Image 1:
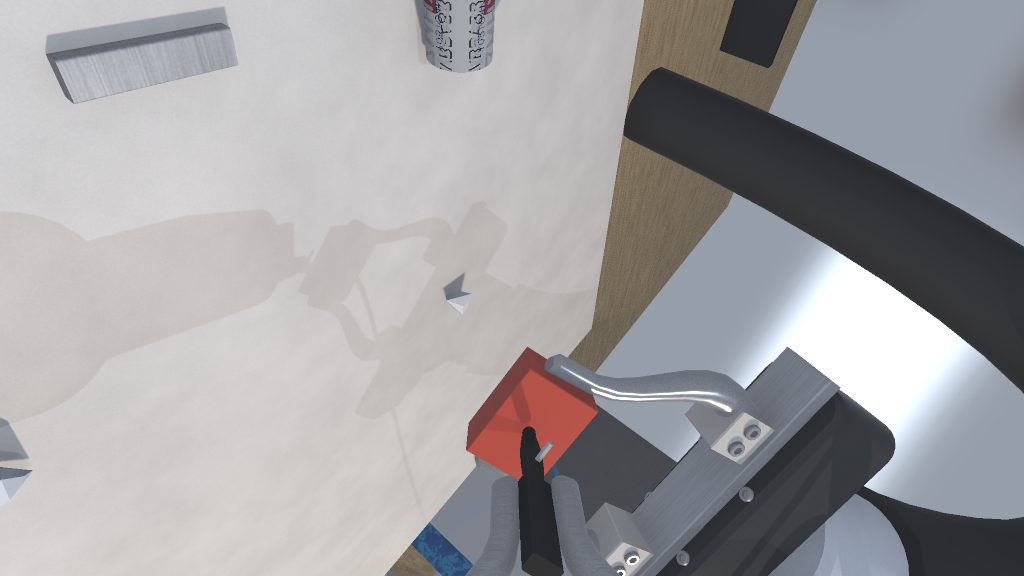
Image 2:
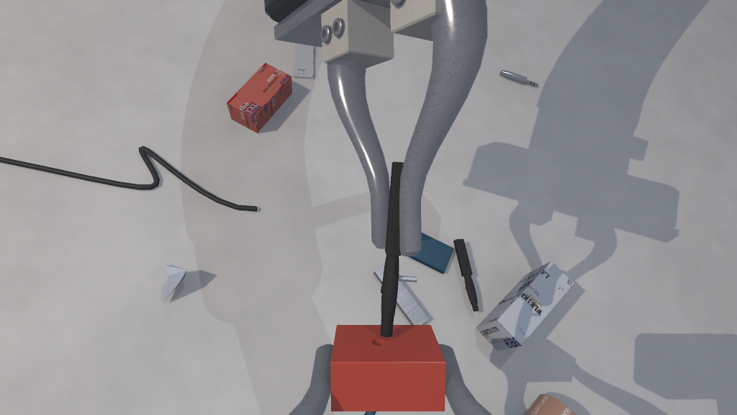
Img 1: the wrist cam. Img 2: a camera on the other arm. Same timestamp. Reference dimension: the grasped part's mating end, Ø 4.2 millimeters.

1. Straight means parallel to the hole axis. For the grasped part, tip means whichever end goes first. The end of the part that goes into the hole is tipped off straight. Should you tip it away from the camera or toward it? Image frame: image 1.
toward

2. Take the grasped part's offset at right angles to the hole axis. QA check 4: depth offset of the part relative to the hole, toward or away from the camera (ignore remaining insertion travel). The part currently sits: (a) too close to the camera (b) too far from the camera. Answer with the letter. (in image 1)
a

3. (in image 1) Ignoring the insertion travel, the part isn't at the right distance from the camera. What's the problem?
It's too close to the camera.
